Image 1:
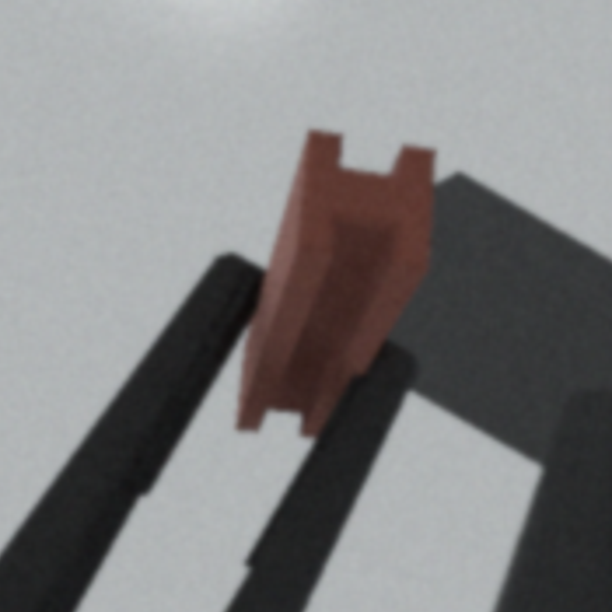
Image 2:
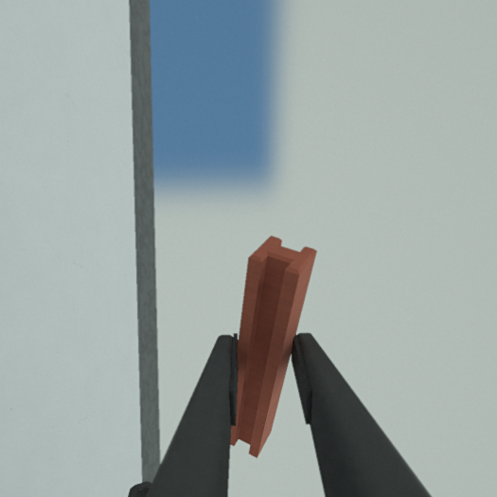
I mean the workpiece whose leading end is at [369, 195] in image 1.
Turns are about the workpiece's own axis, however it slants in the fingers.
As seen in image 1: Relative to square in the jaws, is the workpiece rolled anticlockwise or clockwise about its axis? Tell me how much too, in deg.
Anticlockwise, 26°
